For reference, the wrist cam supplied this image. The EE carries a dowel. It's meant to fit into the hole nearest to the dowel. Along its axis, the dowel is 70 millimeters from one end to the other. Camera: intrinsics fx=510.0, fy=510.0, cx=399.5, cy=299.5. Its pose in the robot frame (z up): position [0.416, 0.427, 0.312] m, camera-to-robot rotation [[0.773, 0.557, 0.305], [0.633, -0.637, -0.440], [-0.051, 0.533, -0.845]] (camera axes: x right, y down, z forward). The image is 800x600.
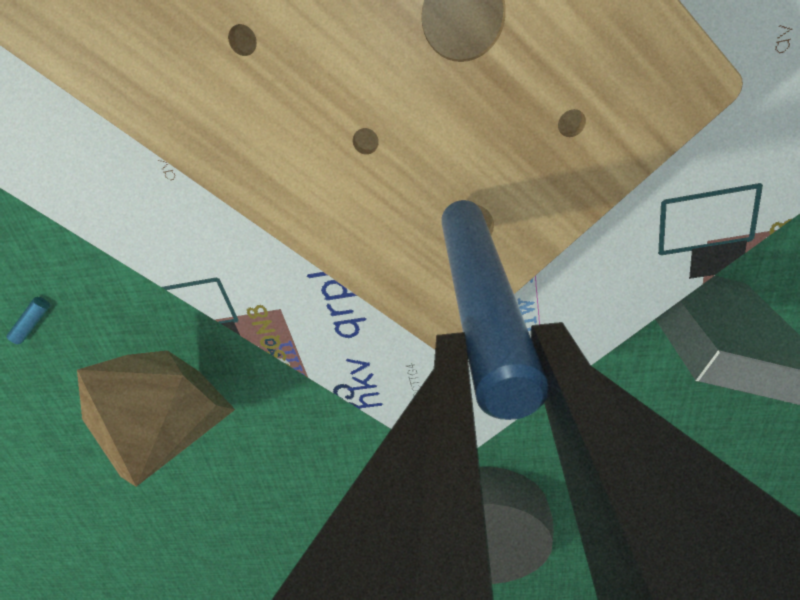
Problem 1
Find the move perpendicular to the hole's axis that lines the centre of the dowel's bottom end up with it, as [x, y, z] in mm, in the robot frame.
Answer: [4.6, -1.5, 0.0]
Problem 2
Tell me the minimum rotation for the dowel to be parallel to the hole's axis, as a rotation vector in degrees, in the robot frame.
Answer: [3, -2, 0]
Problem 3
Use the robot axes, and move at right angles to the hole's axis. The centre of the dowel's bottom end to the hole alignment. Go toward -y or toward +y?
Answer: -y
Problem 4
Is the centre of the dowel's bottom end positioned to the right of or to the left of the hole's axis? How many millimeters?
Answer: Left, 2 mm
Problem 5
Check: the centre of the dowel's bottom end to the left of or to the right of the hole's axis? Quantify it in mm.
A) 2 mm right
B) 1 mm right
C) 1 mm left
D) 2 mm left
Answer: D
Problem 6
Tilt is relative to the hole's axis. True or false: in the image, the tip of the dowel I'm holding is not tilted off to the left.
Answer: False
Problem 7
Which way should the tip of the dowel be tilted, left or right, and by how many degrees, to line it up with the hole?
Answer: Right, 3.5 degrees
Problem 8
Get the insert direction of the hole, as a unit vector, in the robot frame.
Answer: [0.00, 0.00, -1.00]
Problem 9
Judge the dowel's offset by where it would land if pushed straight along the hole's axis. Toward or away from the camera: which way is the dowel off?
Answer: Toward the camera
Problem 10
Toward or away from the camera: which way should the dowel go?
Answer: Away from the camera
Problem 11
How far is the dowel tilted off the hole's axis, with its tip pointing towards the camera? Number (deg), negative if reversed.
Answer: -0.2
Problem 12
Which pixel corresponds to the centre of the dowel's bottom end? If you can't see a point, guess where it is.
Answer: (461, 218)
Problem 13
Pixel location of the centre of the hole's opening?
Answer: (469, 226)
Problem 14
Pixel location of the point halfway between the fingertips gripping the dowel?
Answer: (498, 342)
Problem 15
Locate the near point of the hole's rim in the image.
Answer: (466, 204)
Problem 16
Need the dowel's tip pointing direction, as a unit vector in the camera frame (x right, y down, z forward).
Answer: [-0.01, -0.52, 0.85]
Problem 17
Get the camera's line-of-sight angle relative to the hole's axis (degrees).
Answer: 24.4°
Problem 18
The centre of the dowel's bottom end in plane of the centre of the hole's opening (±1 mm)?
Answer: No
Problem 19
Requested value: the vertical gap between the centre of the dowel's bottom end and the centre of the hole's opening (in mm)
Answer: 4 mm
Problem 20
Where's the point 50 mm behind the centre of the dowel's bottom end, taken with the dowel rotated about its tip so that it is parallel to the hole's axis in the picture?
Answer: (475, 326)
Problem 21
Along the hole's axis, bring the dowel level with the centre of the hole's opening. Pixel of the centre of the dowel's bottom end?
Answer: (460, 213)
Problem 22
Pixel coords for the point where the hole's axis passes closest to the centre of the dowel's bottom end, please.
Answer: (470, 232)
